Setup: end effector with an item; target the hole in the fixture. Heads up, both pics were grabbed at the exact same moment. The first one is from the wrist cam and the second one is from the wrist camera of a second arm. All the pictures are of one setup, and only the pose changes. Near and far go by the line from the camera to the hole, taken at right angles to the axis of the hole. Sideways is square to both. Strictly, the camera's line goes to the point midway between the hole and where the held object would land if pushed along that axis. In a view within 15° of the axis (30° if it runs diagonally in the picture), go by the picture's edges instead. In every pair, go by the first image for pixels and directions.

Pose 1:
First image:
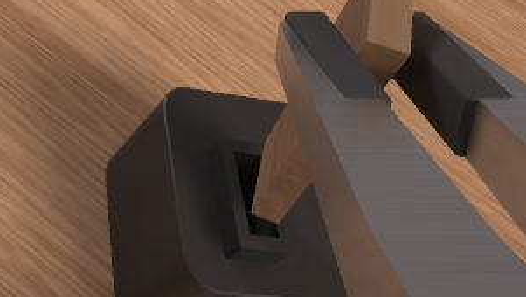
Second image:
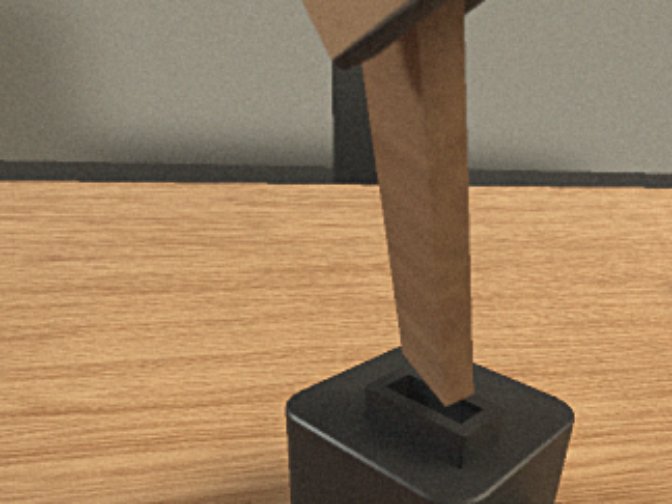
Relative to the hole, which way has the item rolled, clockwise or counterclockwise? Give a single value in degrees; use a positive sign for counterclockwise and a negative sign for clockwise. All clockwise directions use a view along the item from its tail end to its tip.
-22
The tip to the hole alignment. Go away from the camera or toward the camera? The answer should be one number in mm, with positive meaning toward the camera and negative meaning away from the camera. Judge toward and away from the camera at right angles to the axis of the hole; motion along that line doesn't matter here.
3
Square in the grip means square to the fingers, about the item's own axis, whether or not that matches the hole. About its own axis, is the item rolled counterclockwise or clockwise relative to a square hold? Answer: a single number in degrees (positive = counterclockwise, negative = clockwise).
-22
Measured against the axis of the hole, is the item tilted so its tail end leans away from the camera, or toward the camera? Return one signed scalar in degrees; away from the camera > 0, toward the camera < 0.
-16

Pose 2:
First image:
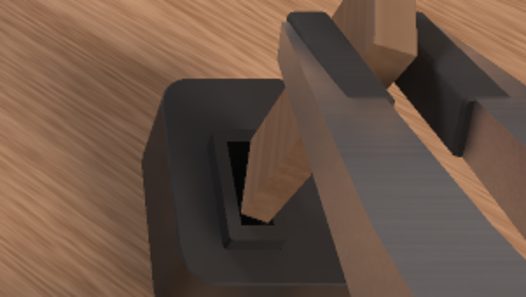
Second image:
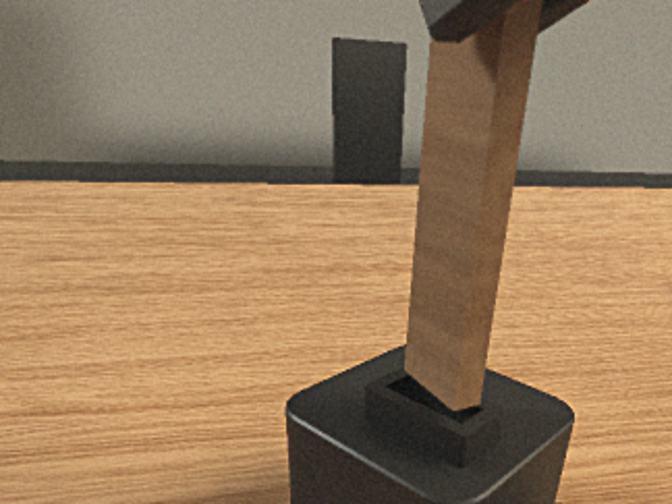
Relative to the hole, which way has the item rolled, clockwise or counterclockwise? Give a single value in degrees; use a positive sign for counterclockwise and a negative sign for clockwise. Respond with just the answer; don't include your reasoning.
-19
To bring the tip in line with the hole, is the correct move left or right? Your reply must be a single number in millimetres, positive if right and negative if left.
-2
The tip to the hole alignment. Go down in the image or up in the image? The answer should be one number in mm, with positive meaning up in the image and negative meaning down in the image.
0
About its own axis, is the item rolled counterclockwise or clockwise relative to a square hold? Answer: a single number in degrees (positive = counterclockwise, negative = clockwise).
-19
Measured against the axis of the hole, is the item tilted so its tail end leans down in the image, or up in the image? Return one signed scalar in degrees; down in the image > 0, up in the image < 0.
0

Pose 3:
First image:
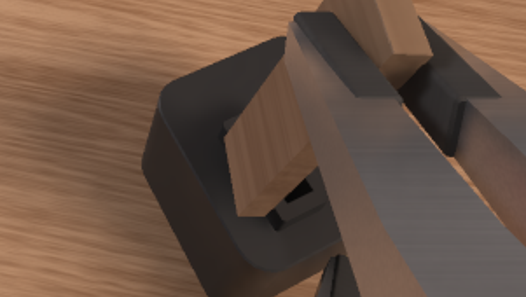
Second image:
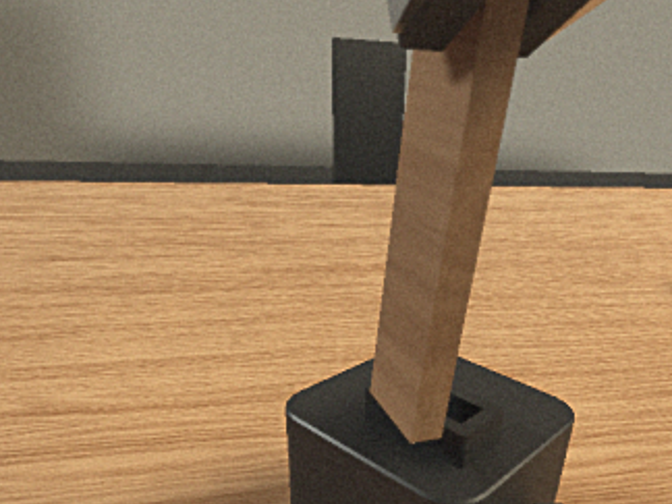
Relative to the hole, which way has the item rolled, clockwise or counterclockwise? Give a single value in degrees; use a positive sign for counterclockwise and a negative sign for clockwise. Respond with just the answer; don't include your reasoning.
-23
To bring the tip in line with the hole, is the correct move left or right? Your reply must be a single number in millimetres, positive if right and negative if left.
4
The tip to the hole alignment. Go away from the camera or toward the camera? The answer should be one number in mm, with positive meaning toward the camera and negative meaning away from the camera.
-9
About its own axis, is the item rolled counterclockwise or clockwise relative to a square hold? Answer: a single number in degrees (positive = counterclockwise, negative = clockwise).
0

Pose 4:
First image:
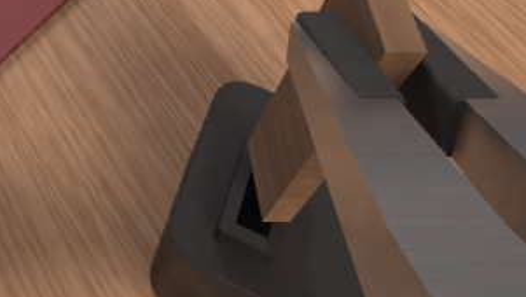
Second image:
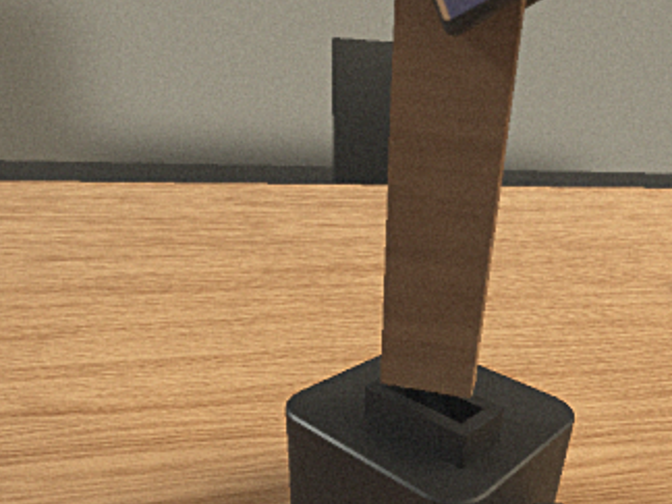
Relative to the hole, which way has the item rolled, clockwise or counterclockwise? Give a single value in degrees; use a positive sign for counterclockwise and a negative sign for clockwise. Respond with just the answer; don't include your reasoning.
26
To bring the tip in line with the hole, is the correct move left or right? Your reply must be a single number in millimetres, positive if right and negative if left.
-1
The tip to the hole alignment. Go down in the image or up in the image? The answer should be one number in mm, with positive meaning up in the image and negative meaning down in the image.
-2
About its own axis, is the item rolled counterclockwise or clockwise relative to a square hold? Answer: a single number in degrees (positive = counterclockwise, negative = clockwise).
0
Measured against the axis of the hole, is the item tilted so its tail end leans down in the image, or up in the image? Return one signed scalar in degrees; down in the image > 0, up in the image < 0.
0

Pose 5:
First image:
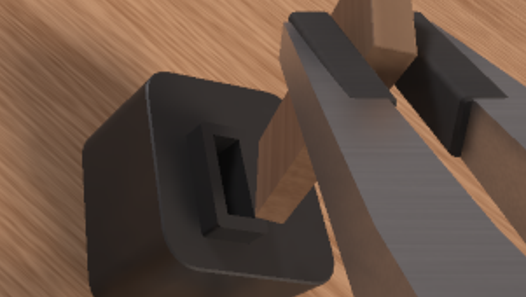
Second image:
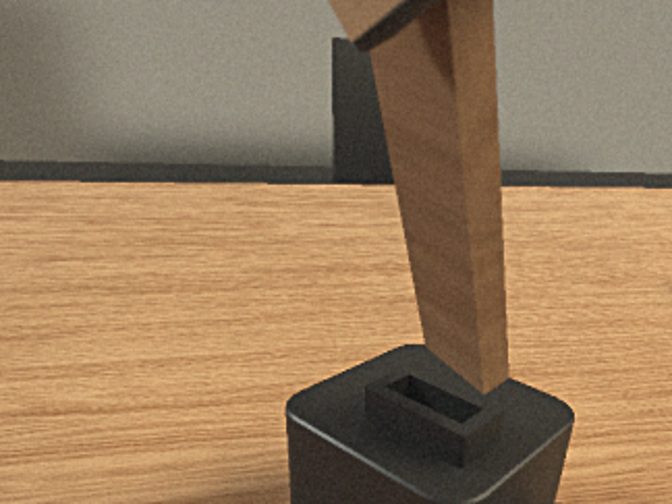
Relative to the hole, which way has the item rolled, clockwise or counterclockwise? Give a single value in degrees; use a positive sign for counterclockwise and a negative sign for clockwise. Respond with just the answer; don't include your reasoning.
-14
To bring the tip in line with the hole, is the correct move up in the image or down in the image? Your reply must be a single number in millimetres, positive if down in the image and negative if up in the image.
-6
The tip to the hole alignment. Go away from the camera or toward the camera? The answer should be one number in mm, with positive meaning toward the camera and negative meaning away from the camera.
2
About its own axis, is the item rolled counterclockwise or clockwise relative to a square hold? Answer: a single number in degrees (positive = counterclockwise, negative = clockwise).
-14
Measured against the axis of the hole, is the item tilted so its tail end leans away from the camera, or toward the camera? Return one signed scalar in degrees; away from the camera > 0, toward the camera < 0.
-20
